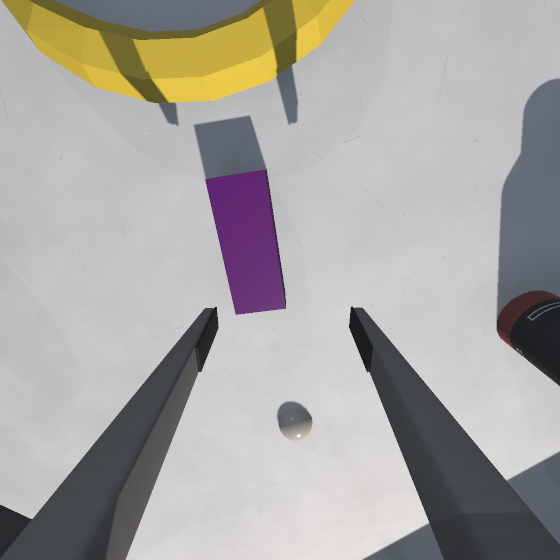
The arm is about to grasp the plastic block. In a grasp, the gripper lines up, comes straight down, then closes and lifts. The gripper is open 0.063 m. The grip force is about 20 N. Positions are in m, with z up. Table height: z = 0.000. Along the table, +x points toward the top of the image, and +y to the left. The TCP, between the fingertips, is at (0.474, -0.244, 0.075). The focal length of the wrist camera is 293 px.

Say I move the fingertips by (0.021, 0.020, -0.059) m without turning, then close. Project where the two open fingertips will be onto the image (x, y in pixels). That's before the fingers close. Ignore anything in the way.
(203, 242) and (301, 242)

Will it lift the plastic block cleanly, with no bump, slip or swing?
Yes.
